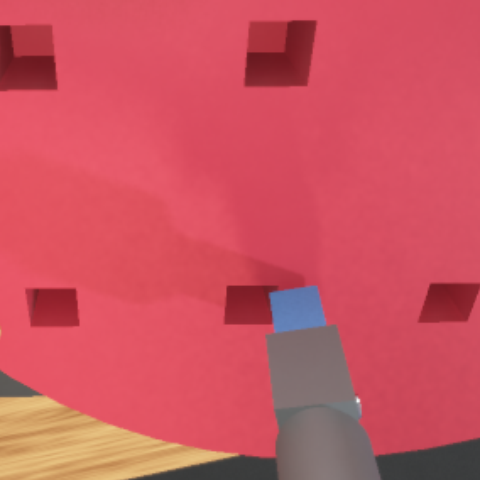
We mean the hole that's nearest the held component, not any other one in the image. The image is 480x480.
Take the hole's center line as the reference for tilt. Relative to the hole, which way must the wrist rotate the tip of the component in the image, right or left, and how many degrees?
Left, 5 degrees

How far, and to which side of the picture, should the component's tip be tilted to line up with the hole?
5° to the left

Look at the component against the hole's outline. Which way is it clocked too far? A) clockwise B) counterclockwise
B

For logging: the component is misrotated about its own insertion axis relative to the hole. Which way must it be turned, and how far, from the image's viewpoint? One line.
clockwise 15 degrees

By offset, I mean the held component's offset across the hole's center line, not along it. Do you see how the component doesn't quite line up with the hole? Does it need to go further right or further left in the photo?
It needs to go further left.
